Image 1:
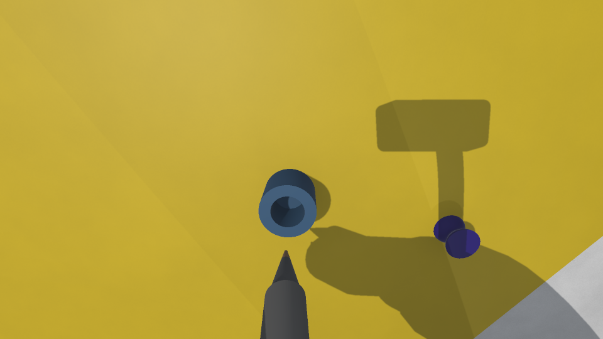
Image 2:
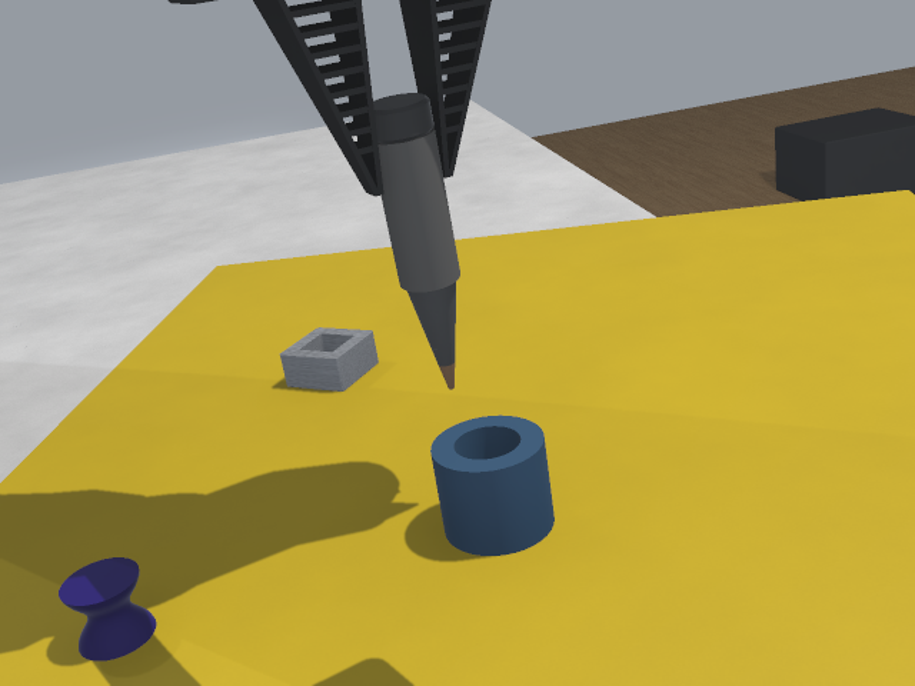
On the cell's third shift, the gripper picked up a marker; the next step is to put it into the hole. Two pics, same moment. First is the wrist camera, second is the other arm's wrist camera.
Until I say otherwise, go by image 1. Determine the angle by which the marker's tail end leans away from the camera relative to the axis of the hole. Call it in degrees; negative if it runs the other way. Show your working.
Leading end at (285, 251)
50 mm back along its center line: (285, 320)
If it were straight, that would be at (277, 326)
The difference has a component of 6.4 px closer to the camera
At about 1.94 px/mm, that's 6.4 / 1.94 = 3.3 mm
Its tail end leans asin(3.3 / 50) = 4° that way, so its leading end points farther from the camera
Answer: -4
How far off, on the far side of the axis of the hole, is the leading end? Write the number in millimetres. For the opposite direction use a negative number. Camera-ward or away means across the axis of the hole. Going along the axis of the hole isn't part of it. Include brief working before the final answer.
Image 1: leading end at (285, 251), hole at (287, 212)
Image 2: leading end at (451, 388), hole at (487, 442)
Let g be the gap along the axis, d the offset away from image 1's camera, and s the offset to the right in image 1
s ≈ 1.7 mm
In image 1 it looks 21.8 mm out along the axis: 0.47 g + 0.88 d - 0.01 s = 21.8
In image 2 it looks 17.9 mm out along the axis: 0.88 g + 0.44 d - 0.17 s = 17.9
Solving: g = 11.3 mm, d = 18.8 mm
Answer: 18.8
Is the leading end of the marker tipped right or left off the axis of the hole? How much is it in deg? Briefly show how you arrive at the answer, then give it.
Leading end at (285, 251)
50 mm back along its center line: (285, 320)
If it were straight, that would be at (277, 326)
The difference has a component of 6.6 px right
At about 2.53 px/mm, that's 6.6 / 2.53 = 2.6 mm
Its tail end leans asin(2.6 / 50) = 3° that way, so its leading end points left
Answer: 3° left
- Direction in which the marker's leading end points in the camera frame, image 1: [-0.05, -0.27, 0.96]
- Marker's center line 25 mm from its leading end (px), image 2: (437, 315)
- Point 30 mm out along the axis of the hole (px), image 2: (473, 349)
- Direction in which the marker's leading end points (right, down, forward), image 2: [0.16, 0.88, 0.45]
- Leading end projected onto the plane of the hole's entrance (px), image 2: (456, 420)
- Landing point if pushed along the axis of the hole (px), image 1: (287, 240)
